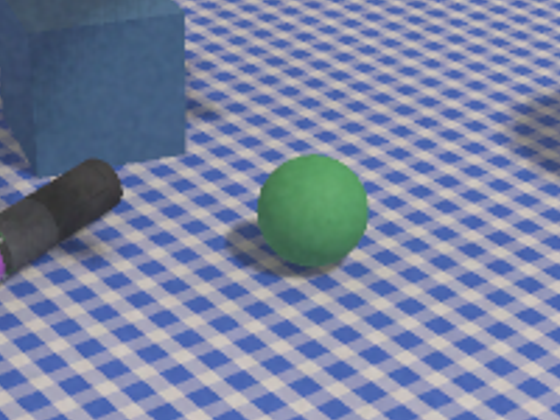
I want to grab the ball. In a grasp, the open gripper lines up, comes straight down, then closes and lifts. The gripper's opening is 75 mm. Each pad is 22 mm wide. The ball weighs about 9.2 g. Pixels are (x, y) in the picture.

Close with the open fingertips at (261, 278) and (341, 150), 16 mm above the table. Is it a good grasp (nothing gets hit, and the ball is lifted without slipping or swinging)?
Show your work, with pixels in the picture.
Way in: clear.
The fingers overlap it by 15 mm from their tips.
Width at the pads: 30 mm
Once gripped, the pads press on it about 10° from head-on.
Weight: about 9.2 g
Center of mass: (312, 210), 2 mm horizontally from the middle of where it's gripped
The pads can hold that.
Answer: Yes.
